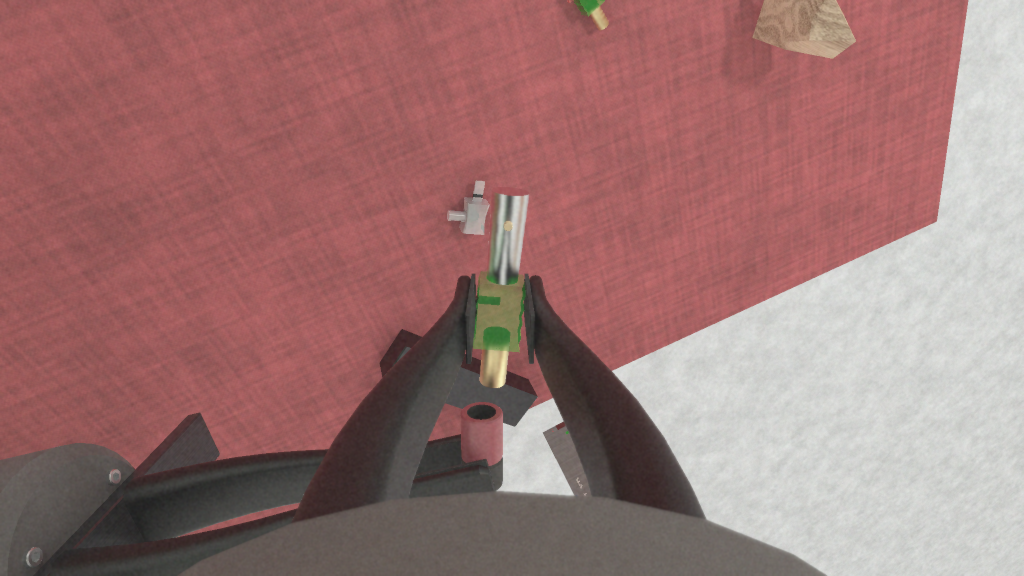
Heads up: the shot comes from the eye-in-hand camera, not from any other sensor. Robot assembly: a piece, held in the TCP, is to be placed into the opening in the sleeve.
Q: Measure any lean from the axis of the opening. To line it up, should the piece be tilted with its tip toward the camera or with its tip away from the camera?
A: Tilt it 4° with its tip toward the camera.
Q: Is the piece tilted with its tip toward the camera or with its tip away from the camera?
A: It's tilted 4° with its tip away from the camera.
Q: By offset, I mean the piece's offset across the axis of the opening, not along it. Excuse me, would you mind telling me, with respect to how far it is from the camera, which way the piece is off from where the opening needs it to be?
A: Too far from the camera
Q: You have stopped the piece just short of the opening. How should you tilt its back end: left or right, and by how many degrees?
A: Left, 5°
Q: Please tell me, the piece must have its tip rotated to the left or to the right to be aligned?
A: To the right.
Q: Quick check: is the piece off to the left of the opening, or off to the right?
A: It's off to the right.
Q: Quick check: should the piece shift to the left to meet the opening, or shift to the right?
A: It should shift to the left.
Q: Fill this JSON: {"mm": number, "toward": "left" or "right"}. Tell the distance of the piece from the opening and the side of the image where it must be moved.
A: {"mm": 3.1, "toward": "left"}
